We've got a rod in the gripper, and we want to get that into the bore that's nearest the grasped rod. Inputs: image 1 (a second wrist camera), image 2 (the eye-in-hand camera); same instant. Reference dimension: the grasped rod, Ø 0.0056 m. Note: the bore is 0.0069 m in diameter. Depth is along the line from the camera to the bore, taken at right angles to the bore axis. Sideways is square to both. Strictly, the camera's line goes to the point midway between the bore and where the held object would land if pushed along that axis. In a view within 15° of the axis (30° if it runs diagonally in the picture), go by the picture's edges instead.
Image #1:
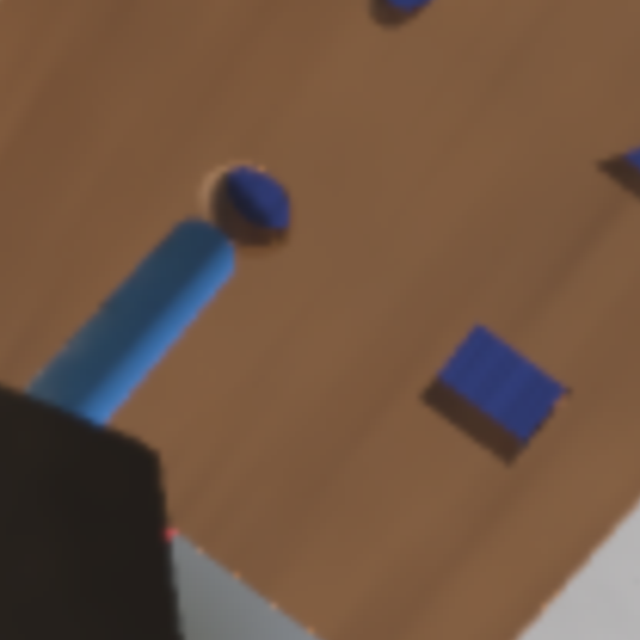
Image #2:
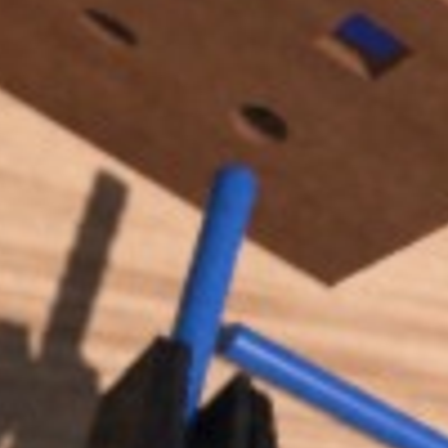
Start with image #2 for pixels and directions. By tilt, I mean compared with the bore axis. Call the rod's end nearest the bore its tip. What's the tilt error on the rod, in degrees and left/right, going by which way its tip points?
4° left

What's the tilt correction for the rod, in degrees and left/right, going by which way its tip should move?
4° right
